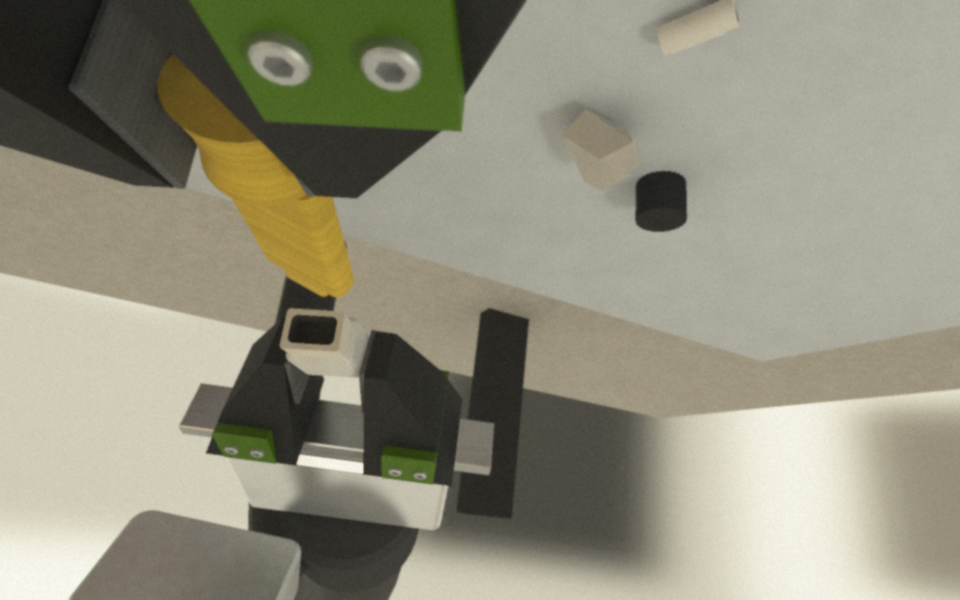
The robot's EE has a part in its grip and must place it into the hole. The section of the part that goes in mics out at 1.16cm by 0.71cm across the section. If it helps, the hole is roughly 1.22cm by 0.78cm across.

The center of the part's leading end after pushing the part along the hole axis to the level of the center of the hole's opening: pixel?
(330, 297)
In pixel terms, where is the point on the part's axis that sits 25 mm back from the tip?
(291, 224)
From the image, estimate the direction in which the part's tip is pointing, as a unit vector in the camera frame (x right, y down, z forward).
[-0.11, 0.37, 0.92]
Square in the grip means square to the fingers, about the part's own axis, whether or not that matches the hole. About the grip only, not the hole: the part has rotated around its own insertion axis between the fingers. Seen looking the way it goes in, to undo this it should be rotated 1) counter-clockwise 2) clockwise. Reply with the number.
1
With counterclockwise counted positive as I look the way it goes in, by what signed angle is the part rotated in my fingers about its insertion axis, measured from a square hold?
-24°
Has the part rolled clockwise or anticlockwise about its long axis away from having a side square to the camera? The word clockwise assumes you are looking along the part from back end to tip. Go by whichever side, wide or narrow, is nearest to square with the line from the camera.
anticlockwise
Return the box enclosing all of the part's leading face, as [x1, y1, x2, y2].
[286, 254, 341, 298]
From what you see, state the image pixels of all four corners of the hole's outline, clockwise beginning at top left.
(292, 314), (338, 317), (333, 345), (286, 342)
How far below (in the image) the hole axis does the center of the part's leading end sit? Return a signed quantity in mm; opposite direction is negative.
-8.9
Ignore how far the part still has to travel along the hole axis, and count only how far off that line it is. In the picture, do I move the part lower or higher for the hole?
Move it lower in the picture.
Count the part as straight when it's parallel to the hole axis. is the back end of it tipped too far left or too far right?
right
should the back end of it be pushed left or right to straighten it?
left
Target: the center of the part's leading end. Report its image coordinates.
(314, 276)
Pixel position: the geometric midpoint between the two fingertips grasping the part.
(258, 146)
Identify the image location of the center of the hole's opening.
(312, 329)
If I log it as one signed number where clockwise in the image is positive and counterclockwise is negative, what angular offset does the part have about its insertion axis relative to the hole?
24°
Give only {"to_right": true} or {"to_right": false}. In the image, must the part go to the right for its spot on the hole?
{"to_right": false}
